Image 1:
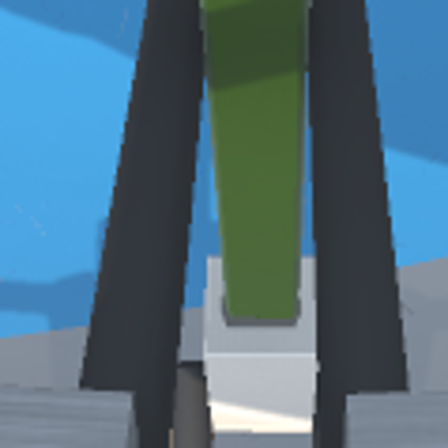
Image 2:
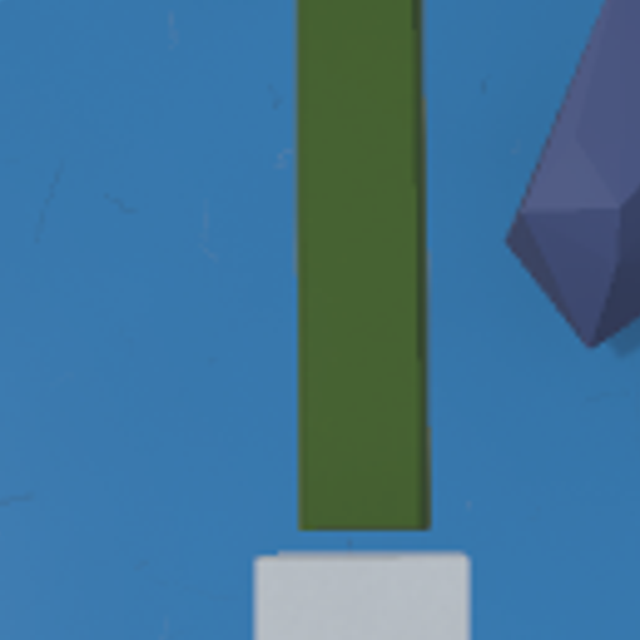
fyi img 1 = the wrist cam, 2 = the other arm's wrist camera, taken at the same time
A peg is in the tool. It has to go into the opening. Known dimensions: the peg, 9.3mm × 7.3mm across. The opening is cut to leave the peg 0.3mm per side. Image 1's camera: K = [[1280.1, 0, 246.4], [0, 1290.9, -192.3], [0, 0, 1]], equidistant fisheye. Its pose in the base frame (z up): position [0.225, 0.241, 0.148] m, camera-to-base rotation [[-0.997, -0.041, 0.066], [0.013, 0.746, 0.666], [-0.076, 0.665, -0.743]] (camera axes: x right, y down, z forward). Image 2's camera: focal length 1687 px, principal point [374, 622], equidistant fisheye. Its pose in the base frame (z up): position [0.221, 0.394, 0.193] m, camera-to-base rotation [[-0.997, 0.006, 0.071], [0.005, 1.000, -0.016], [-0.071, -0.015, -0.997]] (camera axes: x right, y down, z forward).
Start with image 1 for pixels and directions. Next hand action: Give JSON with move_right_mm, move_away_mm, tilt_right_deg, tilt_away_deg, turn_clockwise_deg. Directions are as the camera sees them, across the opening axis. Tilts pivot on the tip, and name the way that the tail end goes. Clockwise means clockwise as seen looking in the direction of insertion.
{"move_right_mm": -0.1, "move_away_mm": -0.1, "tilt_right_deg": 0, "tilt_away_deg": 0, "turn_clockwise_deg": 0}
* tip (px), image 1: [262, 298]
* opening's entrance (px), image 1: [261, 304]
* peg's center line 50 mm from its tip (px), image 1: [256, 75]
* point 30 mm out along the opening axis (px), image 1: [259, 190]
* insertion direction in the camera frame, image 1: [0.02, 0.72, 0.70]
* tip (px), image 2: [365, 529]
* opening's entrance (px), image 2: [363, 555]
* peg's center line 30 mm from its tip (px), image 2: [360, 110]
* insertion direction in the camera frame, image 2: [0.01, 1.00, 0.03]
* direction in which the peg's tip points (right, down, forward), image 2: [0.01, 1.00, 0.03]
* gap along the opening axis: 1.7 mm
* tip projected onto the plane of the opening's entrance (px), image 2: [365, 555]
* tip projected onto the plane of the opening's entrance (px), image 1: [262, 304]
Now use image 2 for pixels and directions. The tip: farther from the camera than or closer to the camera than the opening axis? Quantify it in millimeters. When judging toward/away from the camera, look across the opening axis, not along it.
farther, 0.1 mm
